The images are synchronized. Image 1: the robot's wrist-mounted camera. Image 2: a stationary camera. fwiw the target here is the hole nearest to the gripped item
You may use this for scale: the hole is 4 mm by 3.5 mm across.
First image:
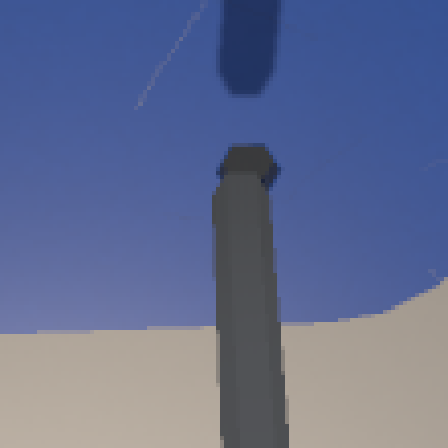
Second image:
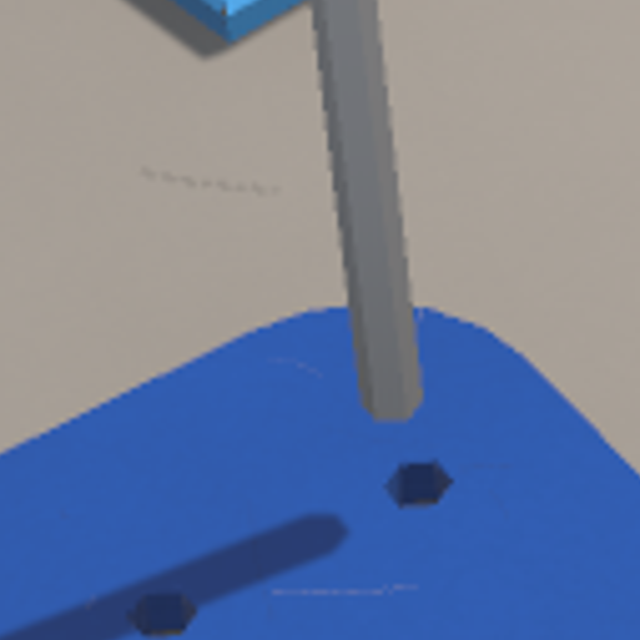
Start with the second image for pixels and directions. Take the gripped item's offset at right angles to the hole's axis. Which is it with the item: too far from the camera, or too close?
Too close to the camera, 1.2 mm.
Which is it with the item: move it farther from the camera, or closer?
Move it farther from the camera, 1.2 mm.
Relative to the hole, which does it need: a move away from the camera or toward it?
away
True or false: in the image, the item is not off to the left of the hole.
False
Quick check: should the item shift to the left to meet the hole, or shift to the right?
It should shift to the right.
